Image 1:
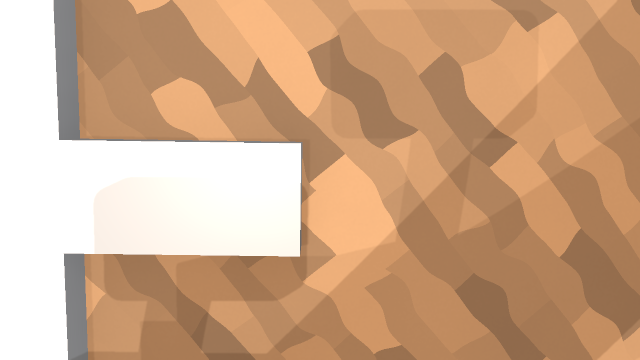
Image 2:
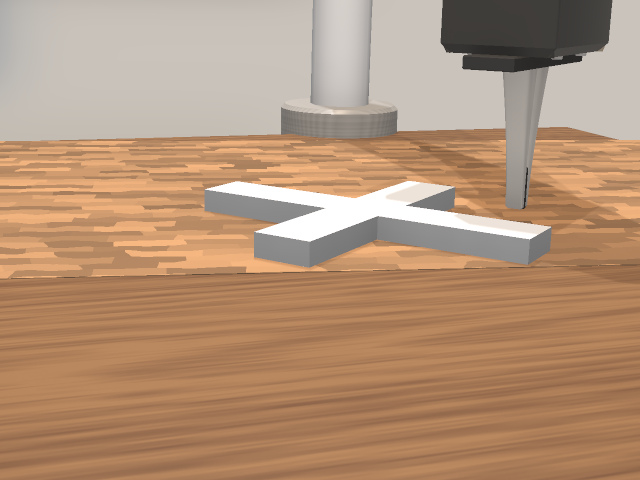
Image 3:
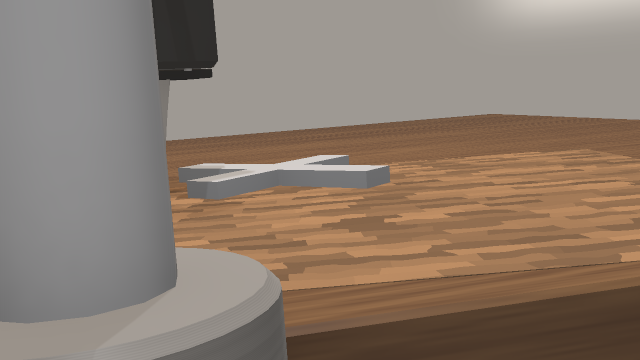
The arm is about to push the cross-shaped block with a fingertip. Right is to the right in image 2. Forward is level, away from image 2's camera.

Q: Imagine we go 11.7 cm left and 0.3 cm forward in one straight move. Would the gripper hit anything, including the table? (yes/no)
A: yes
